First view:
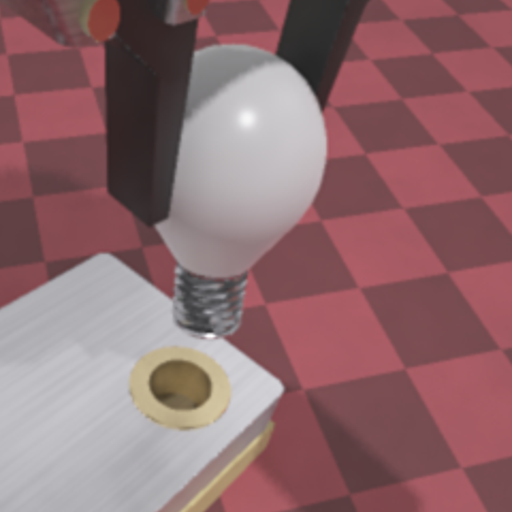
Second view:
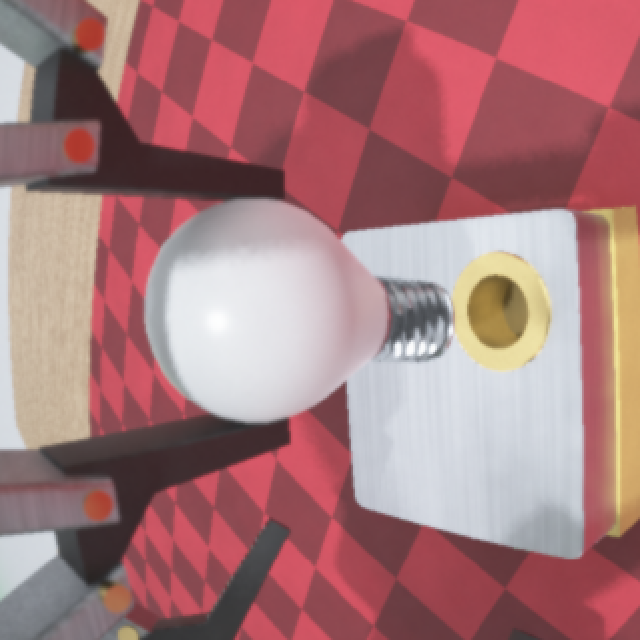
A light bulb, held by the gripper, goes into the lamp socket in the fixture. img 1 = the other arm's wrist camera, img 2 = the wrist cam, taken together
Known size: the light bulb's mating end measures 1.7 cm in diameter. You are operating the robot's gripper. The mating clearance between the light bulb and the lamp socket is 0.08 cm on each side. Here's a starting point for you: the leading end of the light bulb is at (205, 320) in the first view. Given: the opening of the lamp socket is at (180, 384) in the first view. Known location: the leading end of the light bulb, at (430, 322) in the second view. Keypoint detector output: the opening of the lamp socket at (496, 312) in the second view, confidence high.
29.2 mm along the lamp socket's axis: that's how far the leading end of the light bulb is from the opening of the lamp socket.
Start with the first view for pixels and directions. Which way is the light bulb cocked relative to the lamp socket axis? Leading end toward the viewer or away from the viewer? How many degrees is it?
11 degrees toward
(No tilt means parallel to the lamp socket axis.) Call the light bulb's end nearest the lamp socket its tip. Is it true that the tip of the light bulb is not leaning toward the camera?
No
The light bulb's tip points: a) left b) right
b
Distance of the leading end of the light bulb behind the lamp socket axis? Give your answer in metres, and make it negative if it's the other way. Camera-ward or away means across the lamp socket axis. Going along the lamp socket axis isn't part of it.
-0.0018
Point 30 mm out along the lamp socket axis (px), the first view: (197, 310)
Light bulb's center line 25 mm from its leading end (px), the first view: (217, 224)
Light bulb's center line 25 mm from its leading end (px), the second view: (324, 315)
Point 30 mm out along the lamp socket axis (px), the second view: (416, 321)
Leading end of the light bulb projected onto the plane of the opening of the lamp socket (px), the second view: (507, 312)
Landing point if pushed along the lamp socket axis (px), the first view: (188, 391)
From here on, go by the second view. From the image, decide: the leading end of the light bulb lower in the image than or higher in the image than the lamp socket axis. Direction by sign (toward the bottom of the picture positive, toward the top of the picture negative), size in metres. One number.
0.0005
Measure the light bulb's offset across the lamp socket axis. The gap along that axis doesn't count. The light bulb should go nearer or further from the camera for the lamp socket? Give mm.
Further, 3.1 mm.
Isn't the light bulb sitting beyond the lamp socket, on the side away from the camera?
No
